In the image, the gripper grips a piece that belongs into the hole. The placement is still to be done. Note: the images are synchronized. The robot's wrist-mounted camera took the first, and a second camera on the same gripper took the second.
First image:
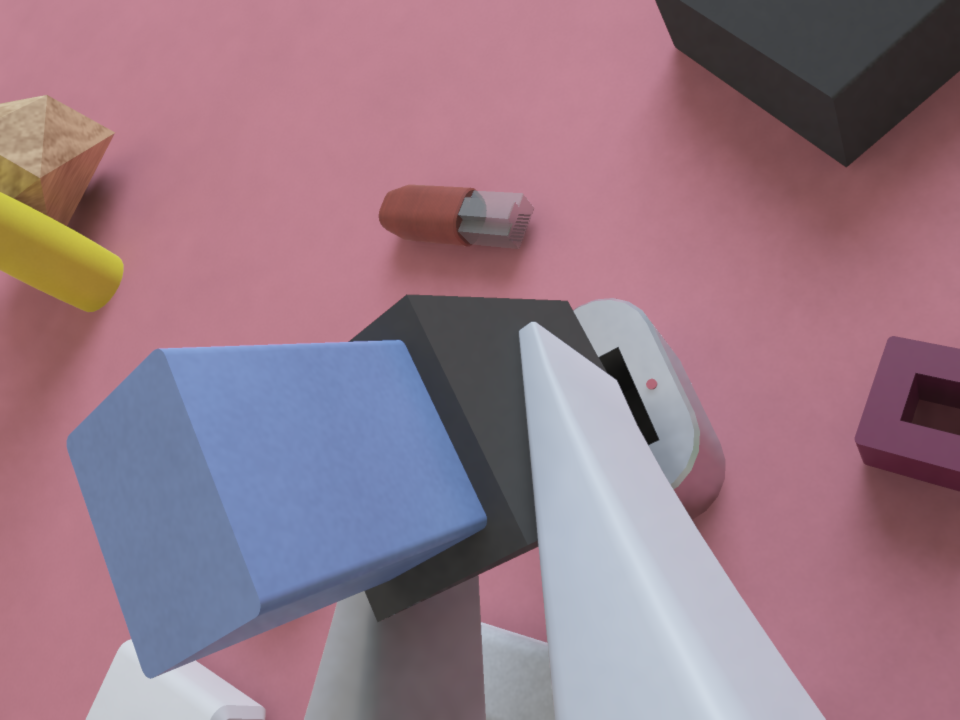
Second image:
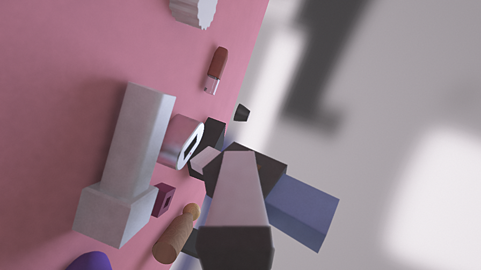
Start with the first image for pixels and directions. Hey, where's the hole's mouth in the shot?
[615, 403]
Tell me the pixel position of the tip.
[605, 413]
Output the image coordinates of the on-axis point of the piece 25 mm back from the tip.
[531, 430]
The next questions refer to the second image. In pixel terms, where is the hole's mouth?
[190, 146]
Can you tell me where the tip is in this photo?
[200, 156]
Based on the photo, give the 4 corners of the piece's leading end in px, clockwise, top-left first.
[189, 160], [208, 146], [209, 153], [191, 167]
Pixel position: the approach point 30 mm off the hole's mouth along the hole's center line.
[230, 161]
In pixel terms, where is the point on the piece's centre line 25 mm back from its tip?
[228, 171]
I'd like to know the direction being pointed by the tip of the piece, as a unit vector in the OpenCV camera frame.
[-0.82, -0.34, 0.47]
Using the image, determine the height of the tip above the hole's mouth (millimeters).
10
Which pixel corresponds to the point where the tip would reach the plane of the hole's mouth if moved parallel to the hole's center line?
[187, 151]
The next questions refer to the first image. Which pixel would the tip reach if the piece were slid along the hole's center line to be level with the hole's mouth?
[624, 430]
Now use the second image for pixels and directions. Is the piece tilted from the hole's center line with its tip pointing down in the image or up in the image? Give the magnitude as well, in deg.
6° up
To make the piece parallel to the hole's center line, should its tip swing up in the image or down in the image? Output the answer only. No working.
down
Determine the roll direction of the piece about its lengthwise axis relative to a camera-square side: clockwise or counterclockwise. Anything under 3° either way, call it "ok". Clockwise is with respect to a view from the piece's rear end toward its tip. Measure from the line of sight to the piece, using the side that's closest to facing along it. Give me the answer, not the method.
clockwise
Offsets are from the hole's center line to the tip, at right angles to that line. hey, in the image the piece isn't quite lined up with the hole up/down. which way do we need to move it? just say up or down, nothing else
up
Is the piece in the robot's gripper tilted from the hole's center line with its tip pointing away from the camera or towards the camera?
away
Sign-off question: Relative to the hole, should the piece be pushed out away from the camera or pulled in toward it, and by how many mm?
Out away from the camera, 4 mm
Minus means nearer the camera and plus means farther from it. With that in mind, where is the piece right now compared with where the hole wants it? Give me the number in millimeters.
-4 mm
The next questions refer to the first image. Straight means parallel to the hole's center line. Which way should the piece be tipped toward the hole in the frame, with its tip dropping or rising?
dropping
